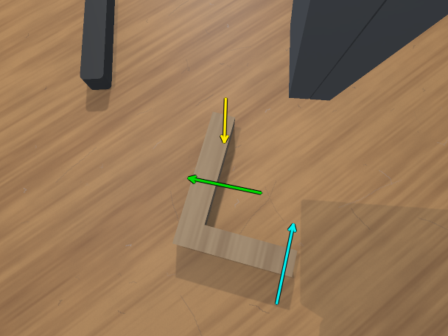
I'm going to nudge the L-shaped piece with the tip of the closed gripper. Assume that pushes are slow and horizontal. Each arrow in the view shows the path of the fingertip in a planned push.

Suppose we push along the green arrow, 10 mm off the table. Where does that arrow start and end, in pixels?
From (260, 192) to (189, 178)

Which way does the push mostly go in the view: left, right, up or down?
left

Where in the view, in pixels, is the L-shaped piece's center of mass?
(221, 206)

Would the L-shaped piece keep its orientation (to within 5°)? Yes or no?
No
